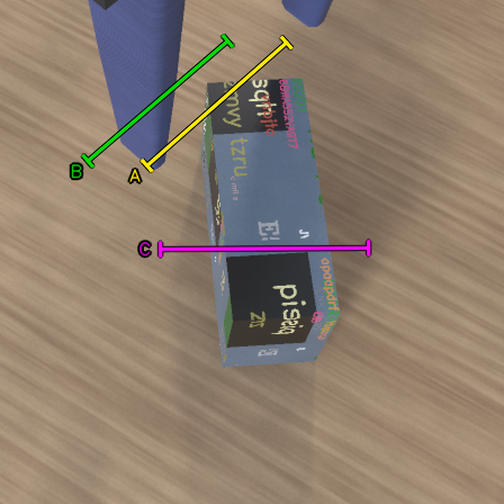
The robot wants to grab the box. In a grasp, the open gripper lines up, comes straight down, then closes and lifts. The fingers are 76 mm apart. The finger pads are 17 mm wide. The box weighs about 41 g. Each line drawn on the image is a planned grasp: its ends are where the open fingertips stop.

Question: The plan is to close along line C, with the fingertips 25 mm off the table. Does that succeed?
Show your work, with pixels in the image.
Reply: Open fingertips: (160, 249) and (368, 248)
Way in: clear.
The fingers overlap it by 26 mm from their tips.
Width at the pads: 35 mm
Once gripped, the pads press on it head-on.
Weight: about 41 g
Center of mass: (261, 223), 10 mm horizontally from the middle of where it's gripped
The pads can hold that.
Answer: Yes
